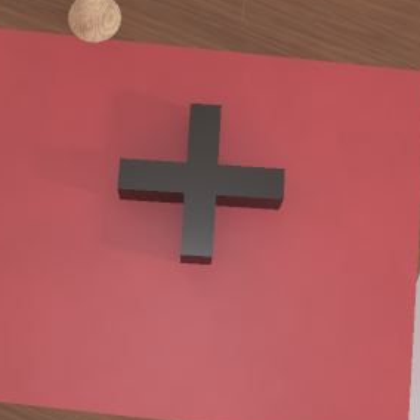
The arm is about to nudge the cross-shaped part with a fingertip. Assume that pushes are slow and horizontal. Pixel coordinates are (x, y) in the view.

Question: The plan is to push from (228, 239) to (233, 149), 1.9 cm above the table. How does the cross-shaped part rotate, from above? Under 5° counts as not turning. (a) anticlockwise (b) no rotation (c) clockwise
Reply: a
